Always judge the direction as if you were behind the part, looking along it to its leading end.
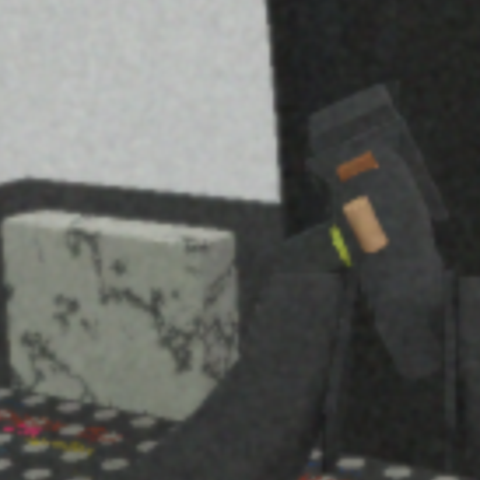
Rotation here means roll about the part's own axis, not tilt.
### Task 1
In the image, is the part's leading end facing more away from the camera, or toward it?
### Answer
away

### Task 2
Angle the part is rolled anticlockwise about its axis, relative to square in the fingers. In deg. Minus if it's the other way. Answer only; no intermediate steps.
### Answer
26

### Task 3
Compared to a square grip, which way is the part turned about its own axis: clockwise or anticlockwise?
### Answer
anticlockwise
